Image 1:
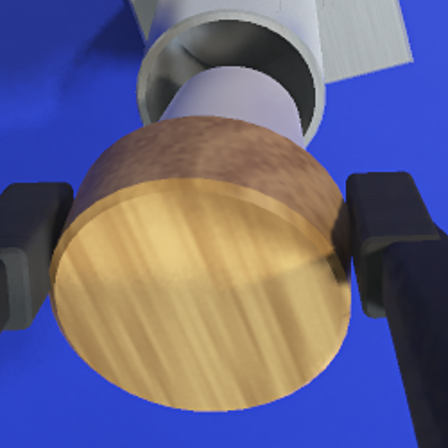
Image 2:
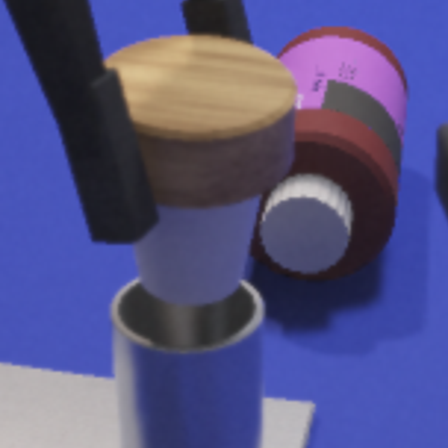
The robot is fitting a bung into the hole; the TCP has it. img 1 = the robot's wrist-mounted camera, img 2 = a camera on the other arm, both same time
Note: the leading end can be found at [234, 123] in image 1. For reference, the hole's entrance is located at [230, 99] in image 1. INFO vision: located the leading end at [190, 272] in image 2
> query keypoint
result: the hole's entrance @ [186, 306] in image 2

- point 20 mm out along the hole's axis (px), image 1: [226, 161]
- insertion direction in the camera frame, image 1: [-0.03, -0.45, 0.89]
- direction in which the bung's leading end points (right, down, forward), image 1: [0.05, -0.52, 0.85]
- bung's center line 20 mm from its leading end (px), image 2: [191, 183]
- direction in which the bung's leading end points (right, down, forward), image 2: [-0.06, 0.88, 0.48]
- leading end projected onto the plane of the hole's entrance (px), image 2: [191, 305]
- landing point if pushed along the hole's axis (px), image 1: [235, 102]
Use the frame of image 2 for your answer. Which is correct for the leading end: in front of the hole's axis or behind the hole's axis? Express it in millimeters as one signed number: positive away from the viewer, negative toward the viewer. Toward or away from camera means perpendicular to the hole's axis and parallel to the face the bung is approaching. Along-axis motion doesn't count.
+0.4
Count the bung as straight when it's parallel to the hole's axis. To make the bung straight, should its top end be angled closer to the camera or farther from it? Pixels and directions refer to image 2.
It should be angled farther from the camera.
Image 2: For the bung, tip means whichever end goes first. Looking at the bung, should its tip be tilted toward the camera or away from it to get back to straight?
toward
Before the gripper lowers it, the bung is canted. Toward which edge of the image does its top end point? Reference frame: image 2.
Right
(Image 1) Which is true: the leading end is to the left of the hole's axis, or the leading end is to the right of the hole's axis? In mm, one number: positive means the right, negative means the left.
+0.8
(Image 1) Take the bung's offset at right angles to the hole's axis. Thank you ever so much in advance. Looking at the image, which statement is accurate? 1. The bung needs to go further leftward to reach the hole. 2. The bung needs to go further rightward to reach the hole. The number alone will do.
1
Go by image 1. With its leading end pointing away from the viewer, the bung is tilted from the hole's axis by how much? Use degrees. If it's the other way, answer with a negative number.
-5
